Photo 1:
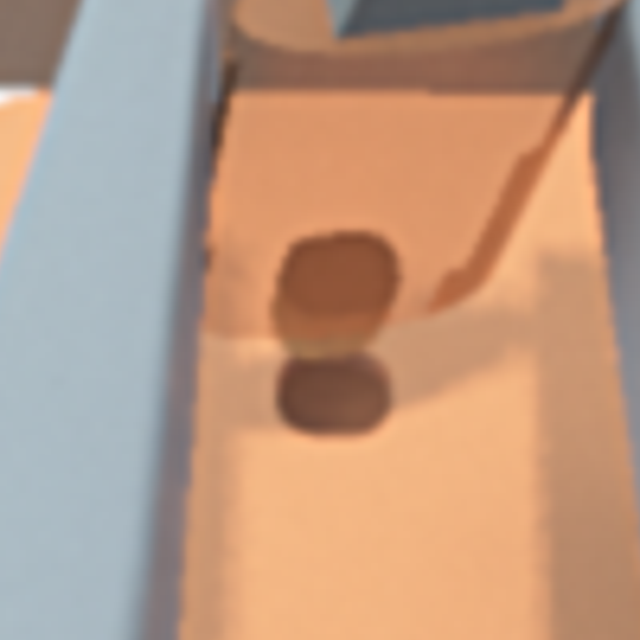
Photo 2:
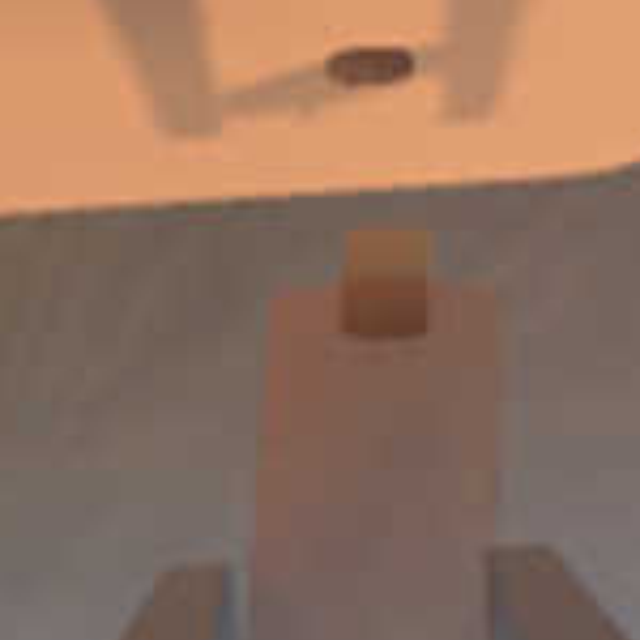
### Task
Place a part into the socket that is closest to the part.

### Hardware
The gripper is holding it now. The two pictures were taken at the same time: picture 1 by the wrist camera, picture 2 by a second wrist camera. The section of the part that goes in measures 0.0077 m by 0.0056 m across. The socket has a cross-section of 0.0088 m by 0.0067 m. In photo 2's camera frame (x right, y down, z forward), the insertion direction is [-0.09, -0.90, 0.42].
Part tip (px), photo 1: (326, 316)
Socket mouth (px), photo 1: (333, 392)
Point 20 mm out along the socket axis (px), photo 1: (331, 306)
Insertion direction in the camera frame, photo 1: [0.05, 0.49, 0.87]
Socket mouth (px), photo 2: (368, 66)
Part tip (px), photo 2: (388, 240)
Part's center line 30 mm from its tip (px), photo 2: (371, 563)
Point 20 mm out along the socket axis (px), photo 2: (385, 253)
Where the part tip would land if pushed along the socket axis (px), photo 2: (372, 64)
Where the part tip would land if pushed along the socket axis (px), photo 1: (328, 397)
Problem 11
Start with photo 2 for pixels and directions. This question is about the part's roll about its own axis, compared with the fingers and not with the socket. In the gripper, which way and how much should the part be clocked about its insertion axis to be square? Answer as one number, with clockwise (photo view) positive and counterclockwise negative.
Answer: 11.9°
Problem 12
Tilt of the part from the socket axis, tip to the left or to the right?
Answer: Right
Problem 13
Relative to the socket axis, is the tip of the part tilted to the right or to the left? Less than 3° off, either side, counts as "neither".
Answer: Right
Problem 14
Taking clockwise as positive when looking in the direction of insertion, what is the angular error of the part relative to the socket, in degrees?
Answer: -11.8°
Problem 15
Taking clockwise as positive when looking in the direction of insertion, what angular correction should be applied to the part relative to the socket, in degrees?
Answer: 11.8°
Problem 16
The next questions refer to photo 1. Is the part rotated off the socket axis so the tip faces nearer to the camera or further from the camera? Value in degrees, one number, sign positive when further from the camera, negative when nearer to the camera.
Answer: -0.6
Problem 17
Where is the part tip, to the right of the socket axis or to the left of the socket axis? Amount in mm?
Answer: 0 mm
